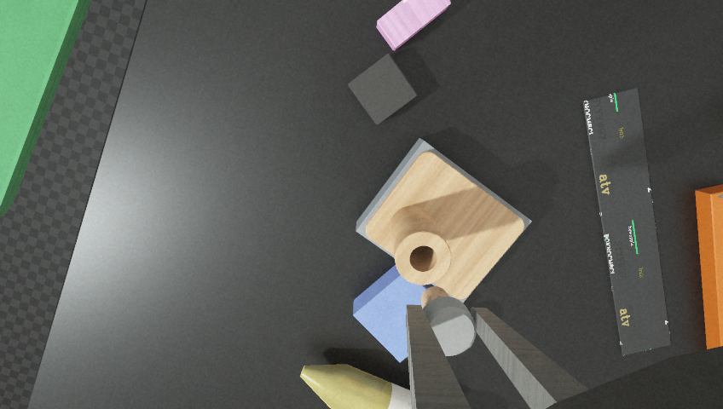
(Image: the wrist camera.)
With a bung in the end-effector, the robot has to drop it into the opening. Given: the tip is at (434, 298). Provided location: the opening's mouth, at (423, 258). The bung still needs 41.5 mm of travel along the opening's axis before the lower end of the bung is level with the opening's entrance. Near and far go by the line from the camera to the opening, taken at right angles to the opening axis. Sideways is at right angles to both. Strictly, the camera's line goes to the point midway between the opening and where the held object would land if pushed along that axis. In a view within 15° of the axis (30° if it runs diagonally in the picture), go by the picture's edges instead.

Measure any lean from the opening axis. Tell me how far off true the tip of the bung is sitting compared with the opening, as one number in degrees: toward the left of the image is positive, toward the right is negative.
3°
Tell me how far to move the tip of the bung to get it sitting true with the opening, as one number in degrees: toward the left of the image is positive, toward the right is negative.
-3°
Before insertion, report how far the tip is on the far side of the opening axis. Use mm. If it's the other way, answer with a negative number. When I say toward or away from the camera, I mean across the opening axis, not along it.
0.2
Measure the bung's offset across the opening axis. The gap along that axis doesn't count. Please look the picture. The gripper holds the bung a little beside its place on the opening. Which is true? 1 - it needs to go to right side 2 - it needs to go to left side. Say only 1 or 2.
1
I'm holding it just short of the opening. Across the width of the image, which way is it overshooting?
To the left.
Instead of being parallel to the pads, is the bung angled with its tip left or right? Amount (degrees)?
3° left
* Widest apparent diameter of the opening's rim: 28 px
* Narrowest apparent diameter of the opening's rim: 26 px
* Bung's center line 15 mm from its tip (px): (443, 317)
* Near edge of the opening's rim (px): (418, 246)
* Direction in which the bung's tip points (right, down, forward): [-0.03, -0.21, 0.98]
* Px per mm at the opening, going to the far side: 2.0
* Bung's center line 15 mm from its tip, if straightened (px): (441, 317)
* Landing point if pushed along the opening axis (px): (420, 260)
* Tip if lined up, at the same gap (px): (437, 297)
